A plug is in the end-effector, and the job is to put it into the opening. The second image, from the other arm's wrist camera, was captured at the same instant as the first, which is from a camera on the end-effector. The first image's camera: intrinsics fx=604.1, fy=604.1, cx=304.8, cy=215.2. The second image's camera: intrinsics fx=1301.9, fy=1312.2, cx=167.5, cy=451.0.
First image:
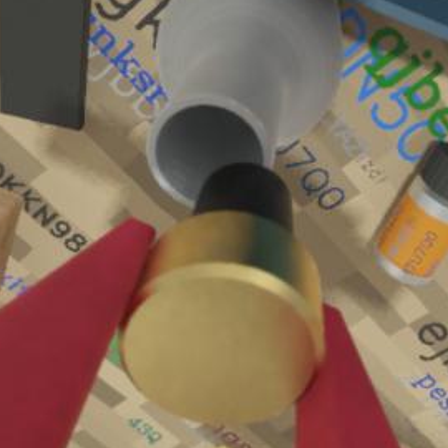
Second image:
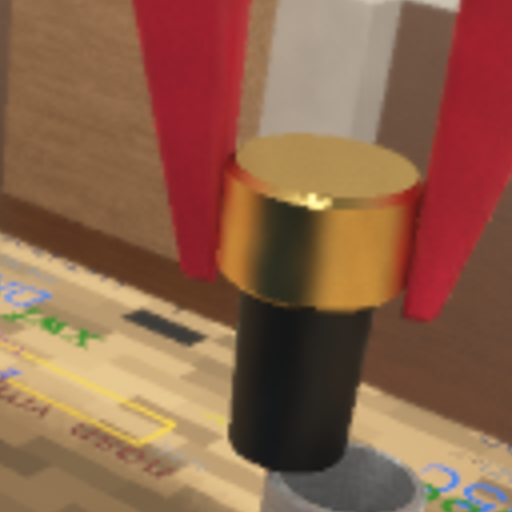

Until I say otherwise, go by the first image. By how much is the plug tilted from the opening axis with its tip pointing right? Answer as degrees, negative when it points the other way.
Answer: -2
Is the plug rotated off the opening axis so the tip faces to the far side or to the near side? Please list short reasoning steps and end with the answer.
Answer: If it were straight, the plug would be seen about 29° from end-on
It's seen about 27° from end-on
Its tail end leans 29 - 27 = 2° to the near side, so its tip points to the far side
Answer: far side
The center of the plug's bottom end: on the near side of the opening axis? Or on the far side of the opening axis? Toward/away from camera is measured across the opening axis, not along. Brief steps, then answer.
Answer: The first image: tip at [245, 205], opening at [209, 156]
The second image: tip at [286, 441], opening at [346, 477]
Let g be the gap along the axis, d the offset away from the first image's camera, and s the offset to the right in the first image
s ≈ 7.7 mm
In the first image it looks 4.9 mm out along the axis: 0.44 g + 0.9 d - 0.08 s = 4.9
In the second image it looks 2.9 mm out along the axis: 0.87 g + 0.49 d - 0.05 s = 2.9
Solving: g = 0.4 mm, d = 5.9 mm
Answer: far side
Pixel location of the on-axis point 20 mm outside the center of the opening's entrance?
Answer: [182, 220]
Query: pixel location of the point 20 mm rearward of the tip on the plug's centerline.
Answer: [234, 274]
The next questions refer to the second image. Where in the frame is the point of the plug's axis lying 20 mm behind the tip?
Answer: [307, 296]
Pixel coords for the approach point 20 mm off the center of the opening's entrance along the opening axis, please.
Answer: [378, 327]
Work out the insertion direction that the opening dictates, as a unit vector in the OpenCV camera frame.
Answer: [-0.11, 0.86, 0.49]
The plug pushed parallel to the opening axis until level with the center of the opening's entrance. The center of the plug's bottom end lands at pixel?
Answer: [286, 445]
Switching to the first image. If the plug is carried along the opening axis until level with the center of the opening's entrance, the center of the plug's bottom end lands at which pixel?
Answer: [245, 203]
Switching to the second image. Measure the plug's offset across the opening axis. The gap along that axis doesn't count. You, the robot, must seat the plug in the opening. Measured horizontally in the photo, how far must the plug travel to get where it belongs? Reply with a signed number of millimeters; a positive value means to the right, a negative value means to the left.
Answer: +8.1 mm
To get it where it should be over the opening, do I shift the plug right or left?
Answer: right
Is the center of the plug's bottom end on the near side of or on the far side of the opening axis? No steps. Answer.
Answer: far side
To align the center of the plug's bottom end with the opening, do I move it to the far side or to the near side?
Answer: near side
